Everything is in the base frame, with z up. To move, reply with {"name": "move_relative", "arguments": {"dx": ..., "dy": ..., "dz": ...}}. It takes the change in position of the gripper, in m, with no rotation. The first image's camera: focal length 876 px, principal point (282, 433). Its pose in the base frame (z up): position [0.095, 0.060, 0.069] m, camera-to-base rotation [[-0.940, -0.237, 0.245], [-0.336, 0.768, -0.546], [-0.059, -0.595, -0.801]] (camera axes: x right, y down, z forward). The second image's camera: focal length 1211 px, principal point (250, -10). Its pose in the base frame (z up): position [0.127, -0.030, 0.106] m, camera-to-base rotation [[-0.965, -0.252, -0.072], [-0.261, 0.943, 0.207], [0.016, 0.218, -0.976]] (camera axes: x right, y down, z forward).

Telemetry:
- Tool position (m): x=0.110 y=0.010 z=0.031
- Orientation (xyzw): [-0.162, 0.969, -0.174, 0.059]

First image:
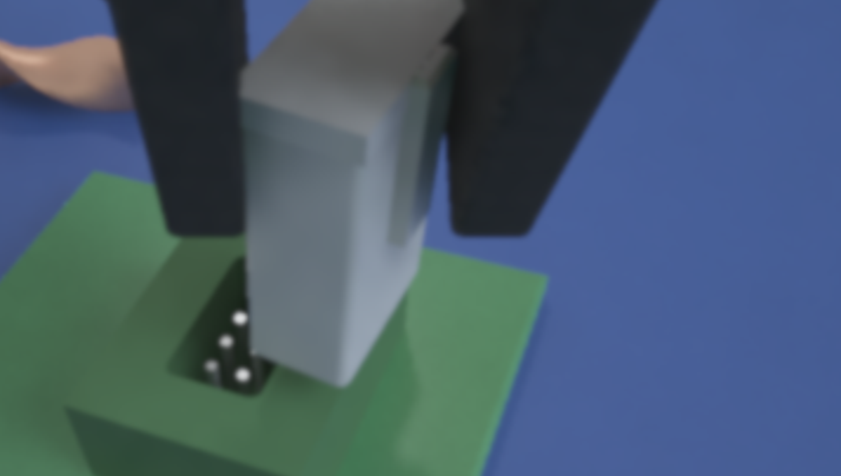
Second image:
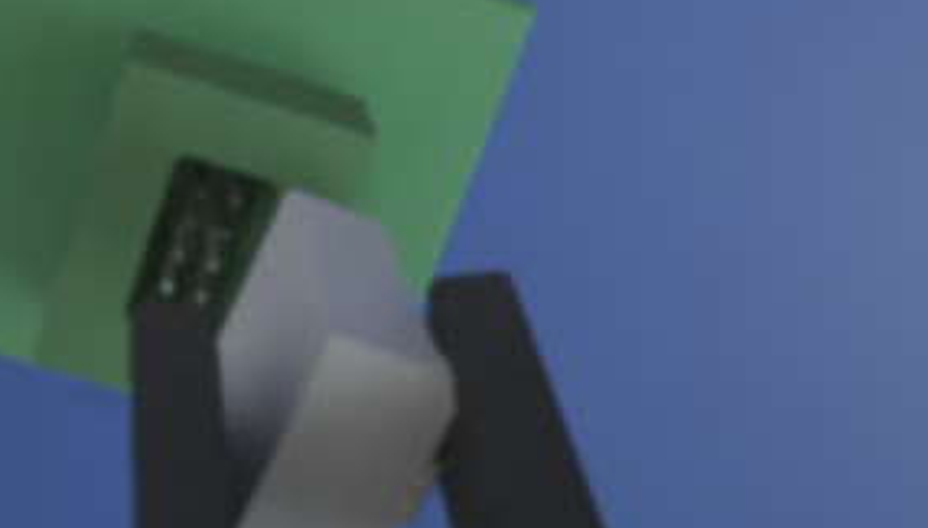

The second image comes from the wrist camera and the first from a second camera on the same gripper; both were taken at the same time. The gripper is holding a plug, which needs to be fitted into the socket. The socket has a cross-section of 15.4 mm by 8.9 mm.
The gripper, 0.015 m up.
{"name": "move_relative", "arguments": {"dx": 0.000, "dy": 0.000, "dz": 0.015}}

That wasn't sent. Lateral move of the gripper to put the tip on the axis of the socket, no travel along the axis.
{"name": "move_relative", "arguments": {"dx": 0.008, "dy": 0.001, "dz": 0.000}}
